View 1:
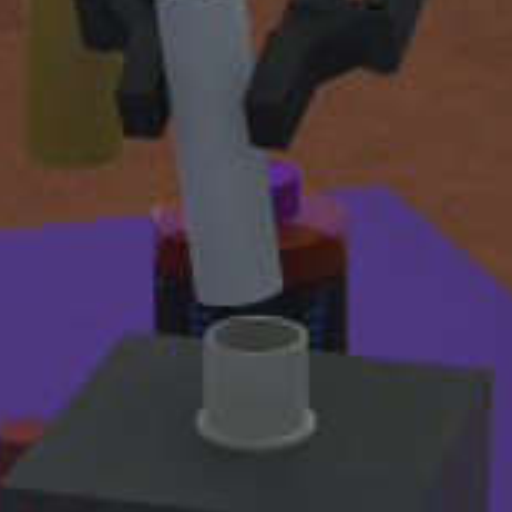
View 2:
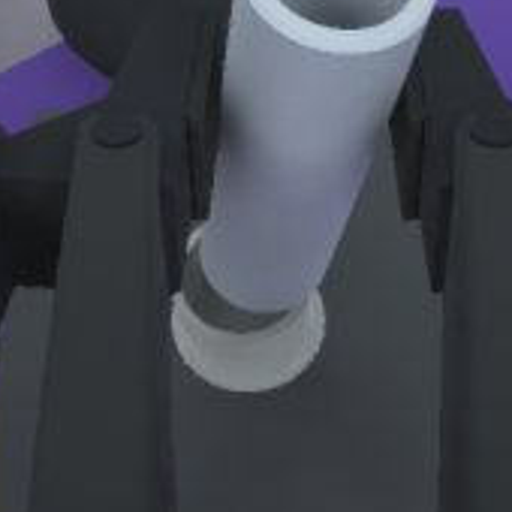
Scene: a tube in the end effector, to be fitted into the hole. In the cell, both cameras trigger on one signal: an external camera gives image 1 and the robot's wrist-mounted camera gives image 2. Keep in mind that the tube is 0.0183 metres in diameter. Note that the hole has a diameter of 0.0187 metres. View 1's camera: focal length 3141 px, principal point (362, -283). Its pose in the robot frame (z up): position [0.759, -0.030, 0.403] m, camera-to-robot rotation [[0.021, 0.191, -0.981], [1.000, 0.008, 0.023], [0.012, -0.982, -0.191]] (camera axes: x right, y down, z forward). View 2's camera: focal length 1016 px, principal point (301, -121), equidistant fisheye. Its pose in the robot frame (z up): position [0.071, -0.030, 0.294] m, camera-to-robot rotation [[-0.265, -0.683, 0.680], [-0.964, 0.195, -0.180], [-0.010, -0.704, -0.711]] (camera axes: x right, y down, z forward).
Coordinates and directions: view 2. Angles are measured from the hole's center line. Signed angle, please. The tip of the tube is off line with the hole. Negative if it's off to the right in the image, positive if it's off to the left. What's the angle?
8°
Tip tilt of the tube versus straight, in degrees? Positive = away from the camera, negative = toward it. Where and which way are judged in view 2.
+2°
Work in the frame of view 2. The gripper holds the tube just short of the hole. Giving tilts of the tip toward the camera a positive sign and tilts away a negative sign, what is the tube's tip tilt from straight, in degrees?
-2°
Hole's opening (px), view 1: (256, 335)
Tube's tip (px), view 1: (239, 291)
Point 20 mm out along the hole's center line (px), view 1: (257, 245)
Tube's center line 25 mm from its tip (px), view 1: (224, 177)
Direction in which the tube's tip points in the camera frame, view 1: [0.12, 0.98, 0.14]
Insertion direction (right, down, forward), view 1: [-0.01, 0.98, 0.19]
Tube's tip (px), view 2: (263, 253)
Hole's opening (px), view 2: (241, 277)
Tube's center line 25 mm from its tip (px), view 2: (284, 176)
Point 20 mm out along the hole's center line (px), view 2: (232, 222)
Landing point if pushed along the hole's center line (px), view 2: (266, 277)
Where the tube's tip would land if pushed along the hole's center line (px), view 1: (239, 333)
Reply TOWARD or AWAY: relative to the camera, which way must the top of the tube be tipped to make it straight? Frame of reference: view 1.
TOWARD
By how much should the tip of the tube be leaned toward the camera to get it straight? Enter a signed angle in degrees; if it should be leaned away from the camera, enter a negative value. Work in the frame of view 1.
-3°
